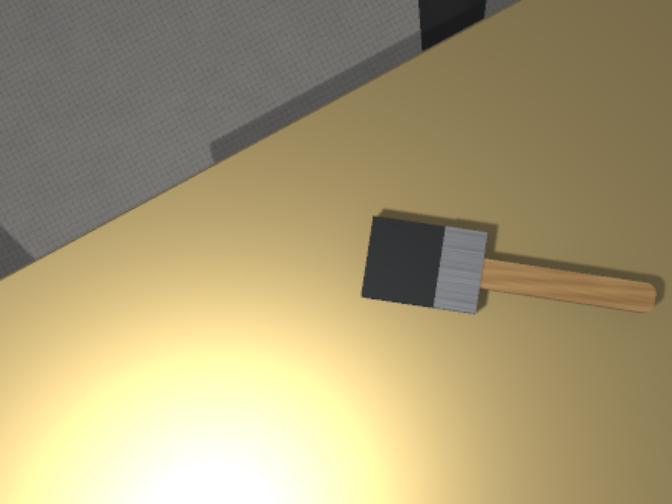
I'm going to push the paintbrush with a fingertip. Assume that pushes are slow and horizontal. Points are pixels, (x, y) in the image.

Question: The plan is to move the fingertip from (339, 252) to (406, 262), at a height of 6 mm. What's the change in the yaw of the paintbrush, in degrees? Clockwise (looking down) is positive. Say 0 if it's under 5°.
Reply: 0
